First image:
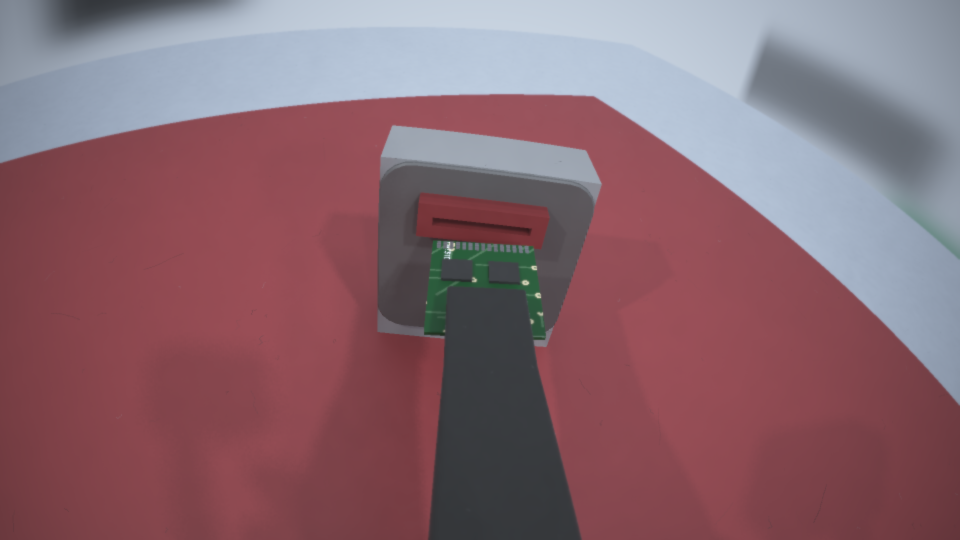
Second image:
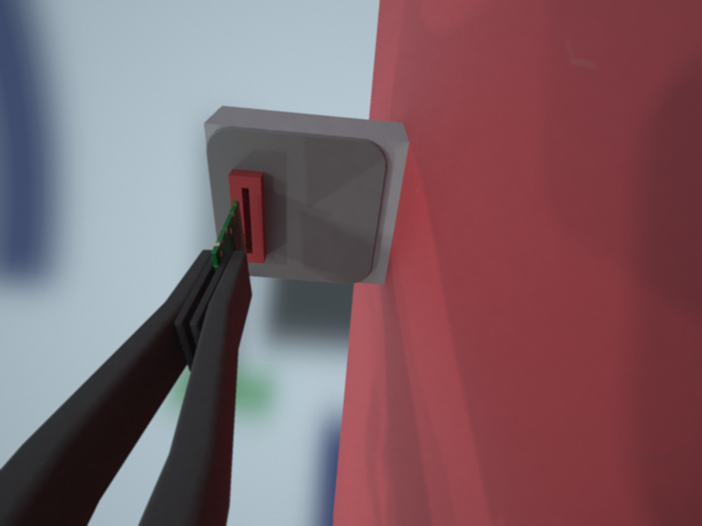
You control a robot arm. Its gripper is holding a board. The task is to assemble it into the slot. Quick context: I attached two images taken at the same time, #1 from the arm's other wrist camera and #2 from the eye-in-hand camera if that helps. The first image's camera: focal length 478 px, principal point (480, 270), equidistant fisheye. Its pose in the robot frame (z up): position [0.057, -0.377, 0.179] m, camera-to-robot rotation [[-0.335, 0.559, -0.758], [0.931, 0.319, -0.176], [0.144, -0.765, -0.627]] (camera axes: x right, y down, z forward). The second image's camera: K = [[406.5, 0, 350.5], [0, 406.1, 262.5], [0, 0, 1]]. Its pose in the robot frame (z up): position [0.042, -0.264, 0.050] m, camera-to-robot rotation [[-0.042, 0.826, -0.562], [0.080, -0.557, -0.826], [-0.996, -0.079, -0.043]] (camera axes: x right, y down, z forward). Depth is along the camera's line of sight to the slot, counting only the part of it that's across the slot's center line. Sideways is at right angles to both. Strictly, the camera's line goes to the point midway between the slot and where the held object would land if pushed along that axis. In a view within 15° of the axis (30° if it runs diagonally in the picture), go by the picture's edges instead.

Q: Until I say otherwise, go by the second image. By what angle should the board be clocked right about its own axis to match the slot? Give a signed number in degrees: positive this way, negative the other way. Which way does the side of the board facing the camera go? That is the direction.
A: 4

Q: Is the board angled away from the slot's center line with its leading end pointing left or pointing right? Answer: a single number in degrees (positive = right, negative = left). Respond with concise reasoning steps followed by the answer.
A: Leading end at (242, 234)
10 mm back along its center line: (237, 246)
If it were straight, that would be at (236, 246)
The difference has a component of 0.9 px right
At about 2.54 px/mm, that's 0.9 / 2.54 = 0.4 mm
Its back end leans asin(0.4 / 10) = 2° that way, so its leading end points left
So: -2
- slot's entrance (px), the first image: (482, 226)
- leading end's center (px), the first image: (483, 244)
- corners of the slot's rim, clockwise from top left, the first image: (432, 217), (531, 228), (530, 236), (431, 225)
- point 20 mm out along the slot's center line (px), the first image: (483, 263)
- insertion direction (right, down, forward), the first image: [-0.02, -0.64, 0.77]
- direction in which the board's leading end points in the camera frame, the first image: [-0.01, -0.66, 0.75]
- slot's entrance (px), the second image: (247, 222)
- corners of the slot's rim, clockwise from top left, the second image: (241, 187), (248, 188), (252, 253), (246, 253)
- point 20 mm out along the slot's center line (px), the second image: (236, 246)
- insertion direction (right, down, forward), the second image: [0.01, -0.58, 0.82]
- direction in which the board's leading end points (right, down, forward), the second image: [-0.03, -0.58, 0.81]
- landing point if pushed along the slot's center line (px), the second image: (247, 222)
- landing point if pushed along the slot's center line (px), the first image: (482, 226)
